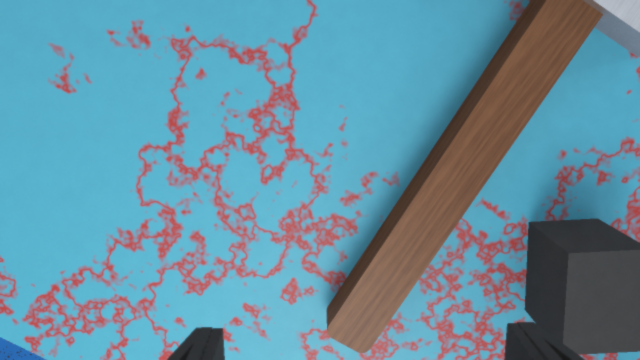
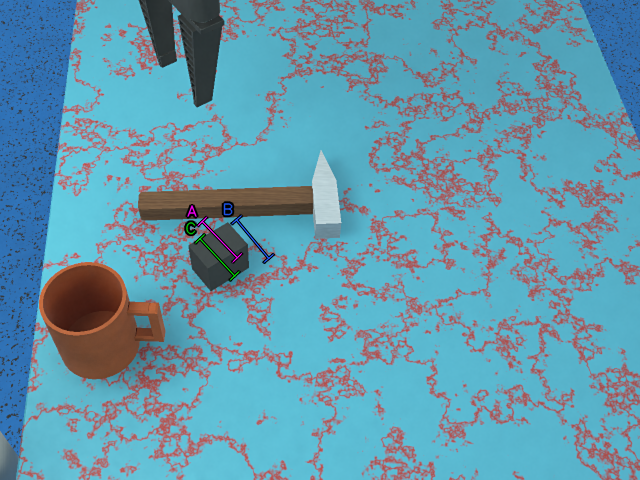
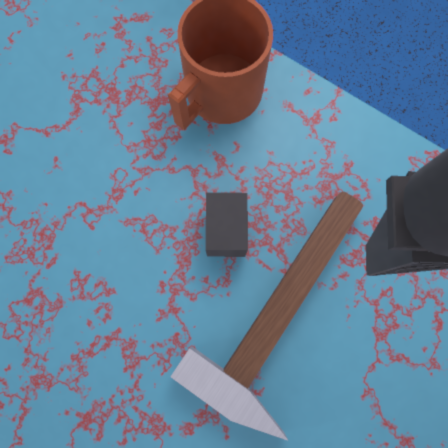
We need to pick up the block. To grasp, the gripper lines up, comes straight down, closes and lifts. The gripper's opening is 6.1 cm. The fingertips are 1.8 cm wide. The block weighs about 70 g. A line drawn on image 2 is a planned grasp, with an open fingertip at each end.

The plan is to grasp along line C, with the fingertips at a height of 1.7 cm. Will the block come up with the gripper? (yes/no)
yes
